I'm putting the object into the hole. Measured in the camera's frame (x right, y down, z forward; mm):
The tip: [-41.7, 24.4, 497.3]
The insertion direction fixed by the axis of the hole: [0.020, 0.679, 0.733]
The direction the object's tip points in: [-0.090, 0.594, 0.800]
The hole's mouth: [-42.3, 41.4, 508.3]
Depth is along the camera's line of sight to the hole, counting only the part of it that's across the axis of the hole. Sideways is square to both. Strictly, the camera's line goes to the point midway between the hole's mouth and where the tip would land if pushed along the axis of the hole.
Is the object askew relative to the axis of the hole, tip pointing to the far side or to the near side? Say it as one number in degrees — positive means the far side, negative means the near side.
7

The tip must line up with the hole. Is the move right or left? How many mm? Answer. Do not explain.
1.8 mm left

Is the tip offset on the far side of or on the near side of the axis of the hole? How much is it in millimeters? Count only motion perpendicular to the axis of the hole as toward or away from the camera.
4.7 mm to the far side

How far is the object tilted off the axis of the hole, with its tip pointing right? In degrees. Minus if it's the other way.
-5
